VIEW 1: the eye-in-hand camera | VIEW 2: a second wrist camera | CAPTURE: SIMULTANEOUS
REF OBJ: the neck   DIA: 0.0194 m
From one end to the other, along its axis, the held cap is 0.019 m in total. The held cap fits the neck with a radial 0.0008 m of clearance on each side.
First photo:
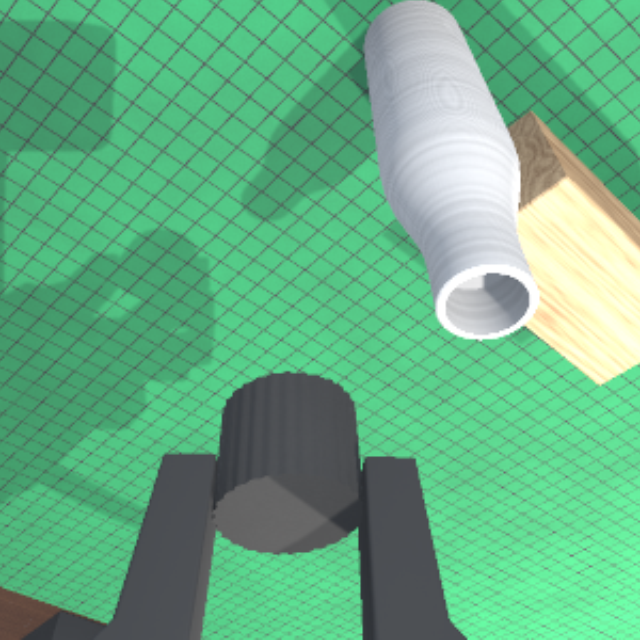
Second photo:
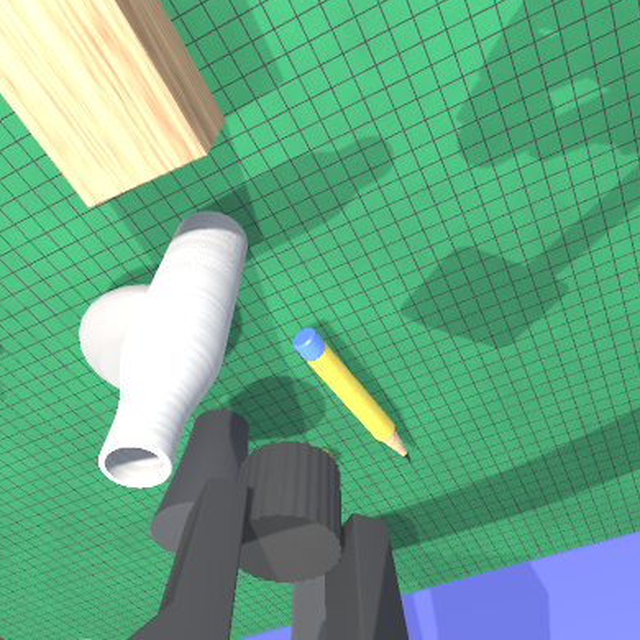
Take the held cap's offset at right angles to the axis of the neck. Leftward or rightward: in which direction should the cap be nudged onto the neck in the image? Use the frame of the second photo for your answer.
Leftward

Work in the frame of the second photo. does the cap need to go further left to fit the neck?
yes

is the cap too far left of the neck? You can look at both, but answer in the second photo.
no

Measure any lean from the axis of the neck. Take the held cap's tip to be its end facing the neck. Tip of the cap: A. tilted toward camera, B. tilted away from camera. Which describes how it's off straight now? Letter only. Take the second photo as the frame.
B

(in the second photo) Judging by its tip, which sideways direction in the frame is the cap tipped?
Right

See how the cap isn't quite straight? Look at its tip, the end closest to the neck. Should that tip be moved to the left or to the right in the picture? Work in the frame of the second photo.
Left

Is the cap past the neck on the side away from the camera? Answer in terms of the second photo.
No
